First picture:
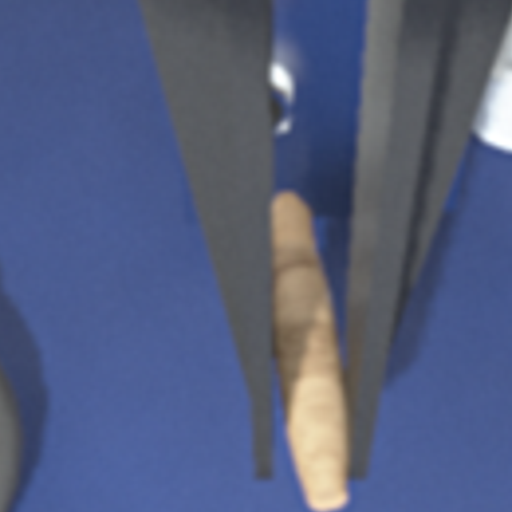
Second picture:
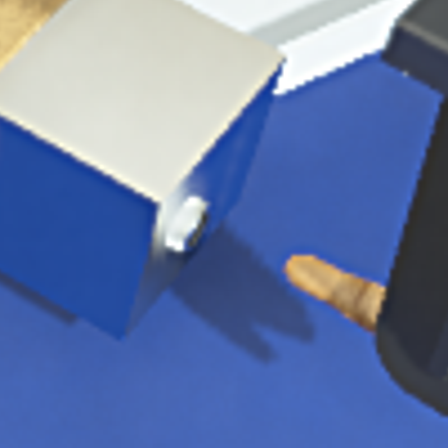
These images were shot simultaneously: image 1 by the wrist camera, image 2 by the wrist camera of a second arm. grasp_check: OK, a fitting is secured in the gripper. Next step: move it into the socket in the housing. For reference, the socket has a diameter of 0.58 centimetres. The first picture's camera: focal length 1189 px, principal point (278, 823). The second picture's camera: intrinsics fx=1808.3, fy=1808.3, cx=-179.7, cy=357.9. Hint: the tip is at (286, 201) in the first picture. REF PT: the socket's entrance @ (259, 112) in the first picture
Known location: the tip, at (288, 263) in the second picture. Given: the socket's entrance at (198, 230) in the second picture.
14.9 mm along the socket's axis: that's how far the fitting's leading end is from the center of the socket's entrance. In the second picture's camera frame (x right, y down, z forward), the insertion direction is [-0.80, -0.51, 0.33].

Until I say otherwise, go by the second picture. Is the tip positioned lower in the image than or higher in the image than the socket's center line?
higher

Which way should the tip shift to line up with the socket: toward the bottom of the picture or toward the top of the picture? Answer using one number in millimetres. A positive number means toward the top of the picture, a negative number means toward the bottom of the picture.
-2
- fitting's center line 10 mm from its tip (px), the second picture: (345, 293)
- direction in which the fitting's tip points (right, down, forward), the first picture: [-0.11, -0.96, 0.27]

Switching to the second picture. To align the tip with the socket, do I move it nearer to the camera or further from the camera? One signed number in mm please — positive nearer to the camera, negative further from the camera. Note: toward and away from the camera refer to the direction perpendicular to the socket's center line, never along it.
+1

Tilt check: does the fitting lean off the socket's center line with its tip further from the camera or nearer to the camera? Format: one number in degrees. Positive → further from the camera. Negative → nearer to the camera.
-1.9
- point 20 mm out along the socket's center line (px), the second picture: (308, 291)
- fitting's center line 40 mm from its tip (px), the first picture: (325, 482)
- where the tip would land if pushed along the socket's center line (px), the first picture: (278, 106)
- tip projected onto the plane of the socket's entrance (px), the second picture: (207, 218)
